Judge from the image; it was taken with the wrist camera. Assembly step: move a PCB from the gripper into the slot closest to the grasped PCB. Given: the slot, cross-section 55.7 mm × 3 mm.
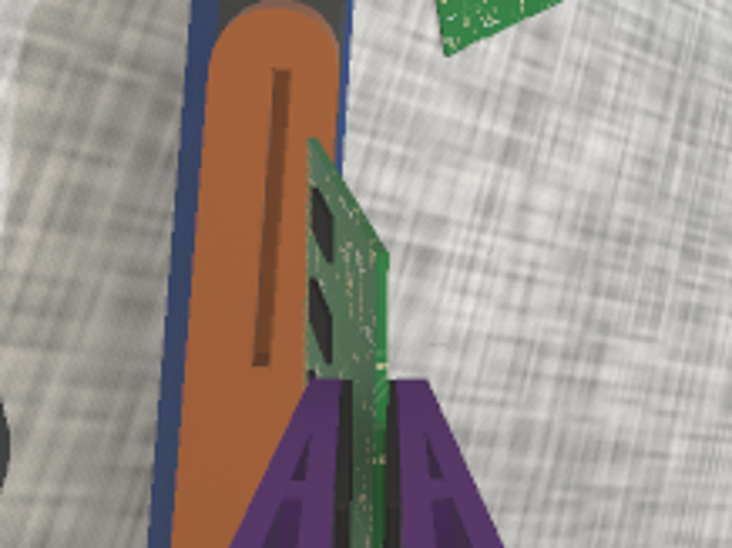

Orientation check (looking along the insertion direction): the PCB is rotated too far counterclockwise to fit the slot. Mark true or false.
True

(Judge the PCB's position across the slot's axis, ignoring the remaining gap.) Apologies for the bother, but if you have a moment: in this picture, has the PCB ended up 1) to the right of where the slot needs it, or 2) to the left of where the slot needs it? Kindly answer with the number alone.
1

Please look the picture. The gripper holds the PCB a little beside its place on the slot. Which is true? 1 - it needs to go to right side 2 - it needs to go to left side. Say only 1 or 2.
2

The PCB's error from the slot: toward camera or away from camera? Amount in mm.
Away from camera, 3 mm.

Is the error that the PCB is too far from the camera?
Yes

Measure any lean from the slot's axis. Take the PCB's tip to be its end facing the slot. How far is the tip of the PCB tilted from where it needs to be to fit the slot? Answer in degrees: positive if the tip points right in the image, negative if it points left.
-12°
